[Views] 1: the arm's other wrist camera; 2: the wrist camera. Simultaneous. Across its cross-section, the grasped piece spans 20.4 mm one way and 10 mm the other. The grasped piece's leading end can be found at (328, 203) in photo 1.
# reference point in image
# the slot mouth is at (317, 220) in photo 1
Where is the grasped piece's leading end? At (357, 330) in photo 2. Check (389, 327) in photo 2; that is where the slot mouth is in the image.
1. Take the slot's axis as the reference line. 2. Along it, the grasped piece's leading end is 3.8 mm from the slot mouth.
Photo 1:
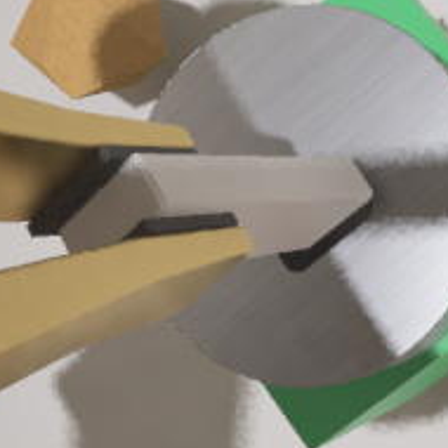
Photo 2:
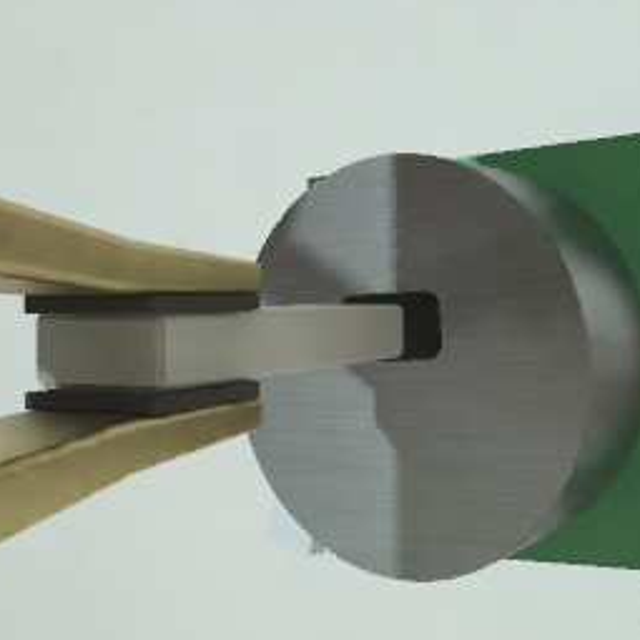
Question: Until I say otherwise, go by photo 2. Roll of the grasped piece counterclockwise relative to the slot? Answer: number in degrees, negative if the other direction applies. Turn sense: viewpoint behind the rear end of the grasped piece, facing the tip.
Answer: -3

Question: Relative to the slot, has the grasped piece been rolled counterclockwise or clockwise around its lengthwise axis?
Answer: clockwise

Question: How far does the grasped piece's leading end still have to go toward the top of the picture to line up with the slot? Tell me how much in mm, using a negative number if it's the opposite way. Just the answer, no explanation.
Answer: 0.2

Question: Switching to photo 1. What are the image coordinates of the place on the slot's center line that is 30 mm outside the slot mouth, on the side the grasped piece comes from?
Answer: (259, 212)

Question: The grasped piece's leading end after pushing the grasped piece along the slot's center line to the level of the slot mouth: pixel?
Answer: (334, 205)

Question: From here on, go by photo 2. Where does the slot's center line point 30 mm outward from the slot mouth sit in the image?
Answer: (284, 334)

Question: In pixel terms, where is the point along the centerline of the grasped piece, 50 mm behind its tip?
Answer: (192, 344)

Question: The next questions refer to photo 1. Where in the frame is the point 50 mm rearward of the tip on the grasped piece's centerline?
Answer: (185, 214)

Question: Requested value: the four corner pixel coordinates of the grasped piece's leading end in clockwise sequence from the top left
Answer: (286, 213), (350, 161), (371, 194), (307, 245)

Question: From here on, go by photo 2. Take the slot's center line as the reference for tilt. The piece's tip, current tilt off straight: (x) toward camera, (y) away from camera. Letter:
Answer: y

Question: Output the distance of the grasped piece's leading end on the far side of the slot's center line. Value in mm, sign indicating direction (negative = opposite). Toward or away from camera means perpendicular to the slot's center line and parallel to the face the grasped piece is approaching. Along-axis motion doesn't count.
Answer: 4.9

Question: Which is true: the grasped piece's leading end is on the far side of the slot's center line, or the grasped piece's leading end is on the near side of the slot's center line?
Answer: far side

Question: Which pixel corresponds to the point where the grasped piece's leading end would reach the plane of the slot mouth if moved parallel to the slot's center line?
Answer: (369, 329)

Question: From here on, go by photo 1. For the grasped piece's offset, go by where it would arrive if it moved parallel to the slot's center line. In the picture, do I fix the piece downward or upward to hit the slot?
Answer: Fix it downward in the picture.

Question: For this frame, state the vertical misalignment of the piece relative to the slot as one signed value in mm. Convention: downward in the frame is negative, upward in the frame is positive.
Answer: +3.8 mm
